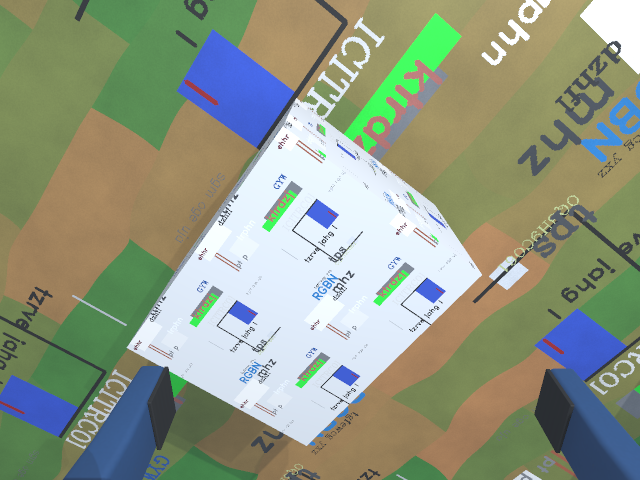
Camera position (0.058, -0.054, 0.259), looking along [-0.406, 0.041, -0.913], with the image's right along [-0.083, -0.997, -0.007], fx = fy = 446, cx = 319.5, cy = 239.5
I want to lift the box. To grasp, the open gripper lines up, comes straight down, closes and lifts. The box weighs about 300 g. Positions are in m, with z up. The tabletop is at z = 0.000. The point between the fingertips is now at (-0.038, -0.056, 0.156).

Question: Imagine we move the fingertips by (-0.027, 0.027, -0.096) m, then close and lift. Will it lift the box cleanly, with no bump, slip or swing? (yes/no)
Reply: no
